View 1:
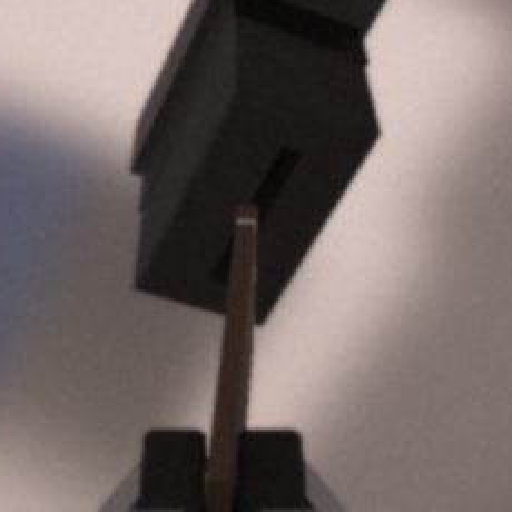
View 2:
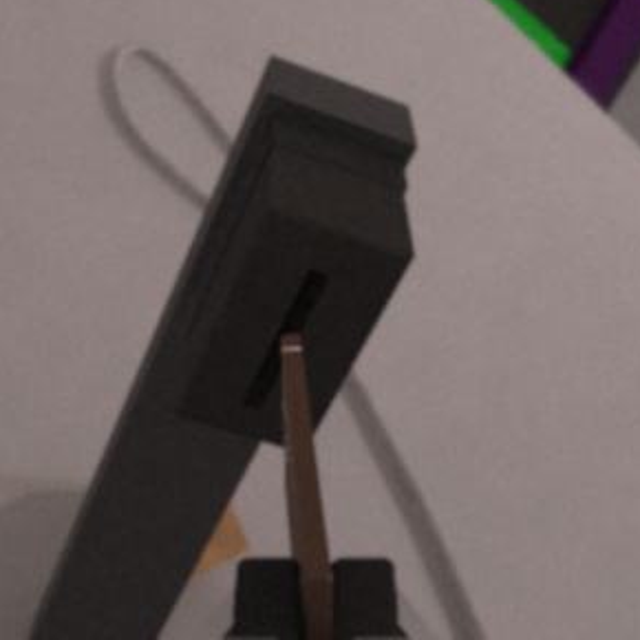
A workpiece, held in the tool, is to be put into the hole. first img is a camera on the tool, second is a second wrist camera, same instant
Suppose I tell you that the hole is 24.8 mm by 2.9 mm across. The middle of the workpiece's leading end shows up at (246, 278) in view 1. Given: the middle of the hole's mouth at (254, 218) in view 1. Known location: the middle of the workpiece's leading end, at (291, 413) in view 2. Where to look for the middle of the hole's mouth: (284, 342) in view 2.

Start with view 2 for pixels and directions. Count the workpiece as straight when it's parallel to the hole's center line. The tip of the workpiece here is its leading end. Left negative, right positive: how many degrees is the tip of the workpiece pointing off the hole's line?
-6°
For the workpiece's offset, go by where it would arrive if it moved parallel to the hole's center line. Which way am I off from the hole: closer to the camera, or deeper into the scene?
Deeper into the scene.
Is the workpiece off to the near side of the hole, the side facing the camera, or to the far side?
far
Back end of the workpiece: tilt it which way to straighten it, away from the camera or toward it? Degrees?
Away from the camera, 2°
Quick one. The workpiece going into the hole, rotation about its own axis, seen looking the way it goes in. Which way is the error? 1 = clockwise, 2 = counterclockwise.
2
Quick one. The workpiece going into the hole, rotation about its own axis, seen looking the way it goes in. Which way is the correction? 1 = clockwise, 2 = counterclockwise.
1
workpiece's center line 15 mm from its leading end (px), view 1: (235, 390)
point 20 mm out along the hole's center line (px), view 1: (258, 344)
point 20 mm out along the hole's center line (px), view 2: (279, 464)
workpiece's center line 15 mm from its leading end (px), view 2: (302, 515)
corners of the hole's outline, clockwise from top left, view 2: (309, 268), (330, 275), (261, 410), (241, 404)
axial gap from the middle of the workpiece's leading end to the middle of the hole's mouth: 11.3 mm
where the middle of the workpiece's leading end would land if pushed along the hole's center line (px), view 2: (293, 348)
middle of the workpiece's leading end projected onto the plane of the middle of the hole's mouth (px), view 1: (245, 212)
